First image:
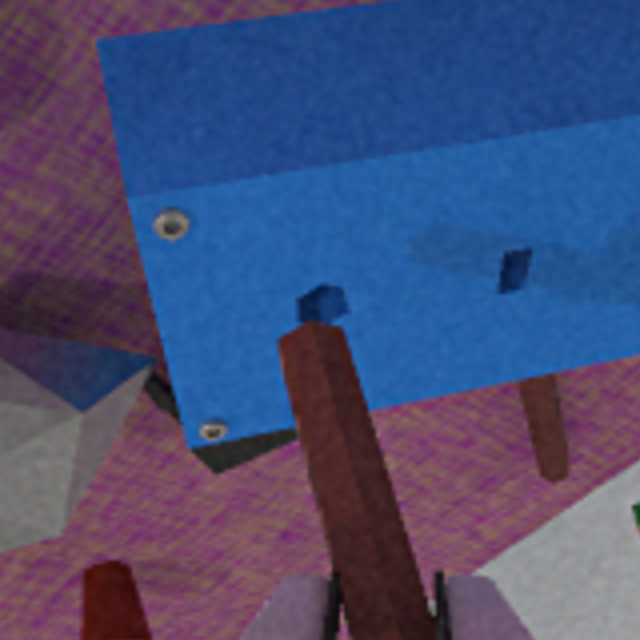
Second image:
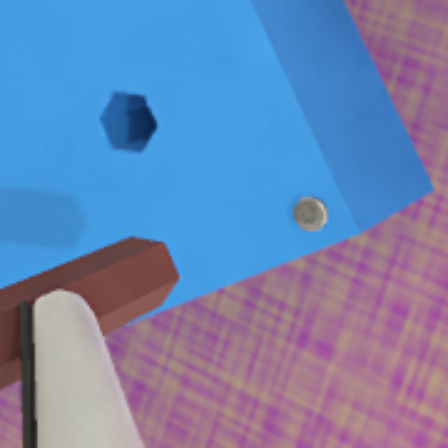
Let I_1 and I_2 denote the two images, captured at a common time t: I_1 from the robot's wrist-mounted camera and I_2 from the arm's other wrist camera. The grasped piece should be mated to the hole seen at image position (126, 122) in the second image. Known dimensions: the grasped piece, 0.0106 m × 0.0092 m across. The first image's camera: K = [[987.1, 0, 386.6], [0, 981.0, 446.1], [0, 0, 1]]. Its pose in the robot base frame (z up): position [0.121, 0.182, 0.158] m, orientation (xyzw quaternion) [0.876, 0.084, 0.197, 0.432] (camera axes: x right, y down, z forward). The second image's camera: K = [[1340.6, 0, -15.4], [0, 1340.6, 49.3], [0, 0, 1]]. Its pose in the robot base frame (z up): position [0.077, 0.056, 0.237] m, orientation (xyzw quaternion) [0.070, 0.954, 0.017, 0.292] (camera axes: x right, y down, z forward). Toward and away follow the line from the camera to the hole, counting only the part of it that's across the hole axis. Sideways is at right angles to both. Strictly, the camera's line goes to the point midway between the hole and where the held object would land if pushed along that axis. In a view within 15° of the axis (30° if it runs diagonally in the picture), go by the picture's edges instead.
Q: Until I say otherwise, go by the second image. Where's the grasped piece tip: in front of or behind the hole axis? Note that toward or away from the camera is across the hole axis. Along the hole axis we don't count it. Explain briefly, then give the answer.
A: The second image: tip at (146, 270), hole at (126, 122)
The first image: tip at (311, 345), hole at (324, 307)
Let g be the gap along the axis, d the offset away from the second image's camera, and s the offset downward in the second image
s ≈ 22.1 mm
In the second image it looks 2.7 mm out along the axis: 0.48 g + 0.87 d - 0.09 s = 2.7
In the first image it looks 4.5 mm out along the axis: 0.74 g + 0.18 d - 0.65 s = 4.5
Solving: g = 27.9 mm, d = -10.0 mm
Final answer: in front
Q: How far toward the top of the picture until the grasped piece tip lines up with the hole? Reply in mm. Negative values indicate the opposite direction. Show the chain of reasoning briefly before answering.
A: Tip at (146, 270), hole at (126, 122)
Gap along the axis ≈ 27.7 mm
Pushed straight in, it lands at (225, 234)
Its miss has a component of 137.8 px toward the bottom of the picture
Scale that way ≈ 6.23 px/mm
Offset = 137.8 / 6.23 = 22.1 mm
Final answer: 22.1
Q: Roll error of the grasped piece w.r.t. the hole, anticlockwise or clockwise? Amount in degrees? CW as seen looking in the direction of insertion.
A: 0 deg
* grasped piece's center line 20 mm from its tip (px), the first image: (343, 460)
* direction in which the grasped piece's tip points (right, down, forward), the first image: [-0.25, -0.80, 0.55]
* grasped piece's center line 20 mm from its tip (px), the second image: (78, 302)
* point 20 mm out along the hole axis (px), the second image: (65, 138)
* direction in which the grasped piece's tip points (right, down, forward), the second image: [0.54, -0.06, 0.84]
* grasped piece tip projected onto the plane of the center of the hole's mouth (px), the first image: (269, 214)
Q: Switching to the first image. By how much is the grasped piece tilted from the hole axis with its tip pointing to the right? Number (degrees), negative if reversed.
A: 1
